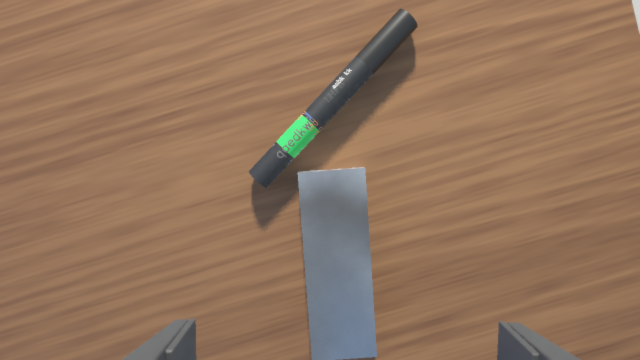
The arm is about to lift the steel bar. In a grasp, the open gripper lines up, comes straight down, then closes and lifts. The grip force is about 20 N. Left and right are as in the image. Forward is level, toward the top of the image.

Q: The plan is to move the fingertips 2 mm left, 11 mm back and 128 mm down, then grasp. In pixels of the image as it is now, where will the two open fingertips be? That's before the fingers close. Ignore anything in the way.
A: (251, 264) and (408, 265)

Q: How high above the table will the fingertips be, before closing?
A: 6 mm

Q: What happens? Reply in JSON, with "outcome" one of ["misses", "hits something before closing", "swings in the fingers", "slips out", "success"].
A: {"outcome": "success"}

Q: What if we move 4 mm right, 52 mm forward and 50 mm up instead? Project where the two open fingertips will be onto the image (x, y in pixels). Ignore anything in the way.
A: (138, 217) and (629, 221)
